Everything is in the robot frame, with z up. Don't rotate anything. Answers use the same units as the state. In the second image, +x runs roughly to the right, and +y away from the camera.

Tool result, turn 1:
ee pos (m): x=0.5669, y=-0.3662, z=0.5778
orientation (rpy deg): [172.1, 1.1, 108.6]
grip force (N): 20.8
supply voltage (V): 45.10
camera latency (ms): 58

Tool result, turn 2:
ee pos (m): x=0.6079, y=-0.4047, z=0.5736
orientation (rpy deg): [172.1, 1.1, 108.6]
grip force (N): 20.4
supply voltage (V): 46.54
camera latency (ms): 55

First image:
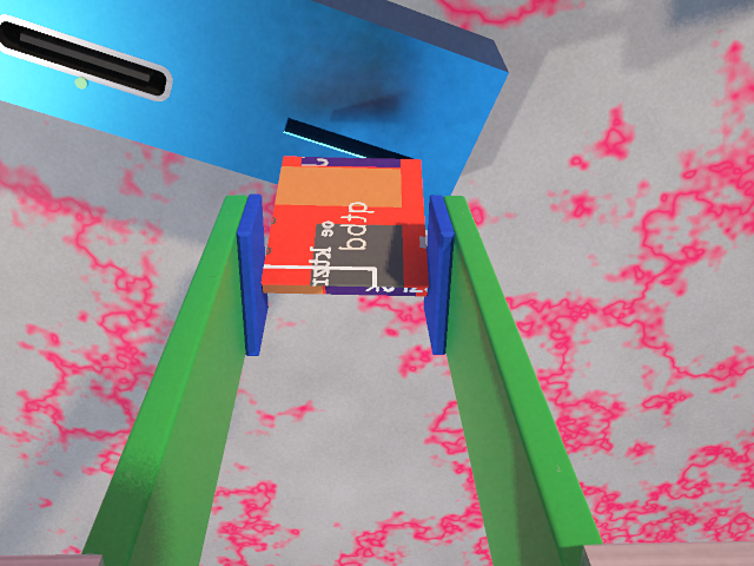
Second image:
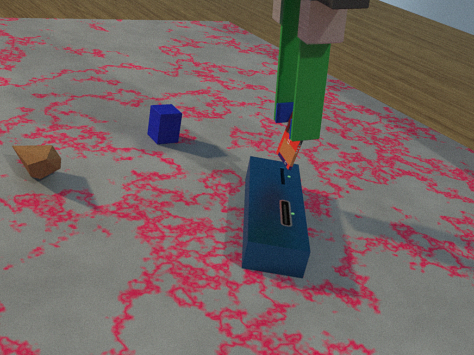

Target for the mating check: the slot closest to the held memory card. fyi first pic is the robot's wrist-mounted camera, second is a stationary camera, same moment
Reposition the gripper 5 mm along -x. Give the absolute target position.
x=0.6029, y=-0.4047, z=0.5736
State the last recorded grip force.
20.4 N
